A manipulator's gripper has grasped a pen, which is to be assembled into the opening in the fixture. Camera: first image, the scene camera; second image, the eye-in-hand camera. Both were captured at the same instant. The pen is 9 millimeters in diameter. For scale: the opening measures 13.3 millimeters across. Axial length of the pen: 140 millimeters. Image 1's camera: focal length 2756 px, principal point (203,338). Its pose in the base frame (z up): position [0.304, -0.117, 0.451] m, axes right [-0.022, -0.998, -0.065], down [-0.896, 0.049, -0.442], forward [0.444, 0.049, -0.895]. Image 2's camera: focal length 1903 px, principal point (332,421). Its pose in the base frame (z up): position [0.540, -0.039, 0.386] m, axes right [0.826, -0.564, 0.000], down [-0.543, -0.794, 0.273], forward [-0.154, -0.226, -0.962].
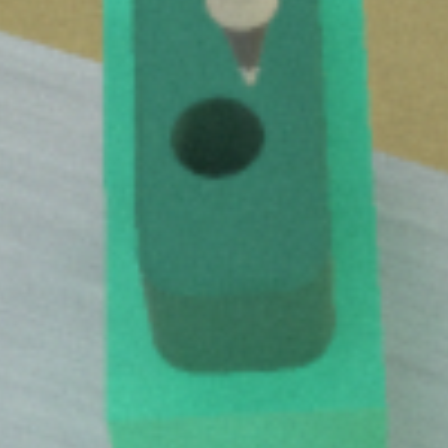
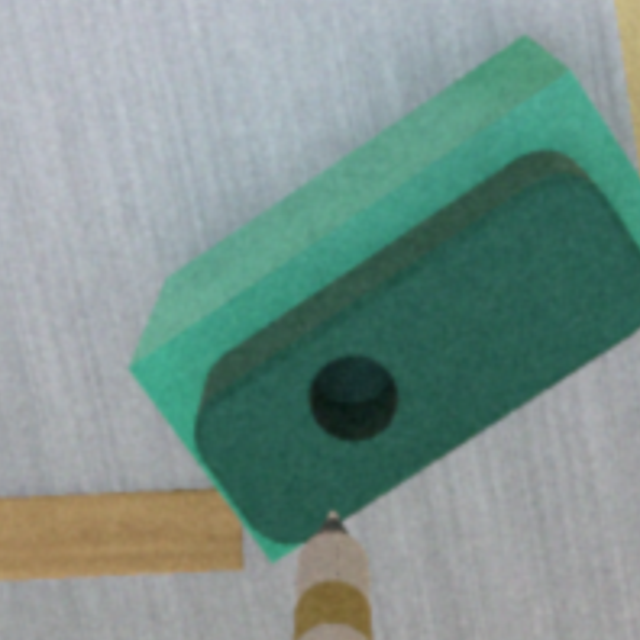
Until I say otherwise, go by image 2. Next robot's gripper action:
Shift the pen 3.2 mm to the right and 9.0 mm nearer to the camera. Then slide it straight in.
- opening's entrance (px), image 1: (217,137)
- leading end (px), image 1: (250,81)
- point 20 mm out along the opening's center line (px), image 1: (208,62)
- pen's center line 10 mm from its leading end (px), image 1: (246,40)
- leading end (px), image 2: (332,514)
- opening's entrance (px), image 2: (353,398)
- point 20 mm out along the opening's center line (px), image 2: (355,436)
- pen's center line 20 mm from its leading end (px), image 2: (332,566)
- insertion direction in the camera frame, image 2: [0.00, -0.27, 0.96]
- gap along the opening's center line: 26.7 mm
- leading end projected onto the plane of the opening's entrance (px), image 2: (332,457)
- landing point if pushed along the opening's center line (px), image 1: (259,182)
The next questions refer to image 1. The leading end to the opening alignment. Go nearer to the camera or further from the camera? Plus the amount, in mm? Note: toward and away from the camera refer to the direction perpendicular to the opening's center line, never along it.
further, 8.0 mm
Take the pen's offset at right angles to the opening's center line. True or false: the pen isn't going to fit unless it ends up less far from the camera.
False
